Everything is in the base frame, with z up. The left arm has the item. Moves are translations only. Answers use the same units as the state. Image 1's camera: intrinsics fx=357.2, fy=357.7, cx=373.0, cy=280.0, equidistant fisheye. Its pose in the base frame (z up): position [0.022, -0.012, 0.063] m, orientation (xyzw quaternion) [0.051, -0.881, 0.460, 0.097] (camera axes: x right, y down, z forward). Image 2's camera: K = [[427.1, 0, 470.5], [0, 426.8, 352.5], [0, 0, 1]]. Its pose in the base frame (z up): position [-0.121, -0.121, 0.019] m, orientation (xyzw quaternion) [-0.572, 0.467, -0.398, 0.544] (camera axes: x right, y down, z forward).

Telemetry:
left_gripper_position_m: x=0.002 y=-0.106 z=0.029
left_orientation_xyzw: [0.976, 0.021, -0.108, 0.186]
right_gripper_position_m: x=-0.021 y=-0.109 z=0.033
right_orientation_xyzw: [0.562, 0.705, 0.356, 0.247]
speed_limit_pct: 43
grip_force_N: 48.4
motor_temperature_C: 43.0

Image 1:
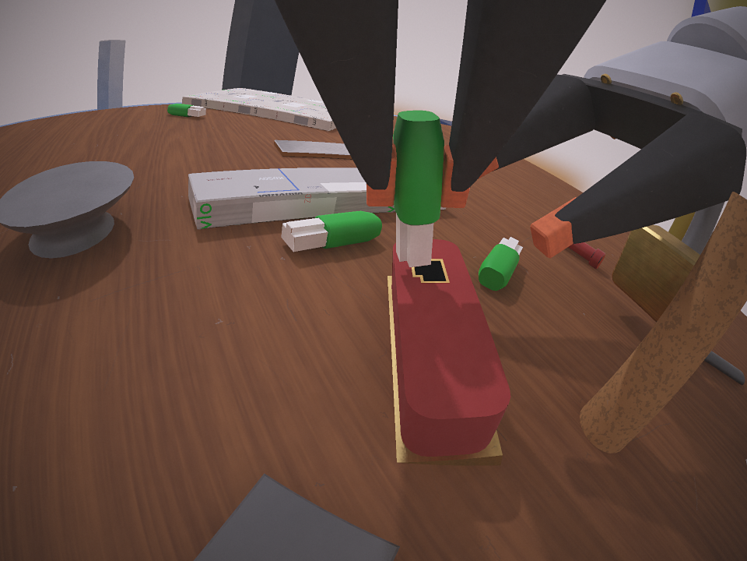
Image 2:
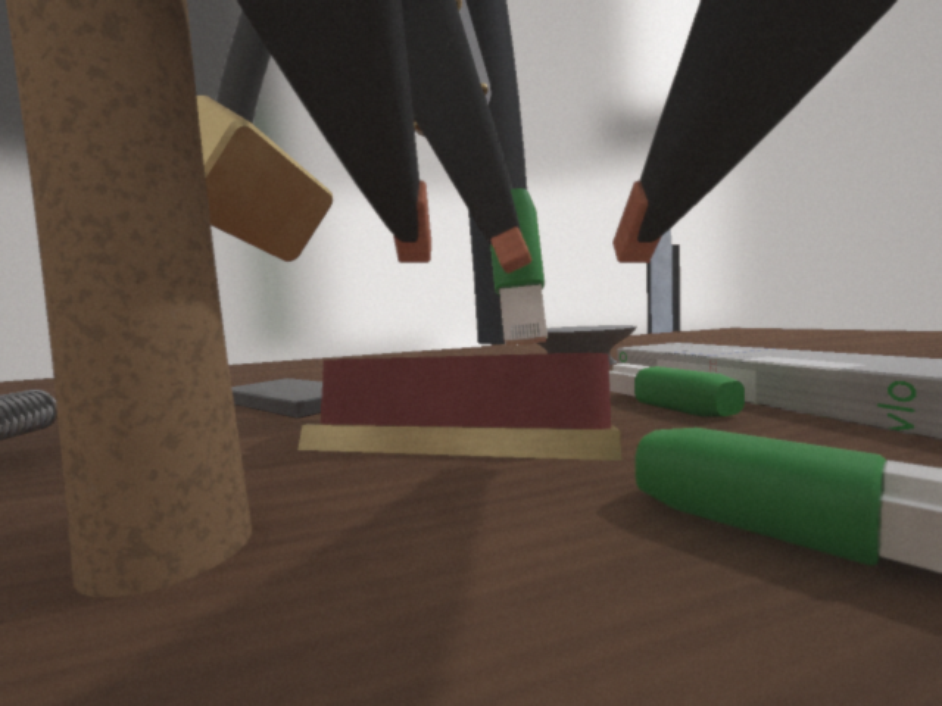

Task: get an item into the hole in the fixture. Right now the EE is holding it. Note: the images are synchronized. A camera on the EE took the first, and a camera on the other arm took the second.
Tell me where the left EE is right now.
x=0.002 y=-0.106 z=0.029
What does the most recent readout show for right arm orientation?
[0.562, 0.705, 0.356, 0.247]
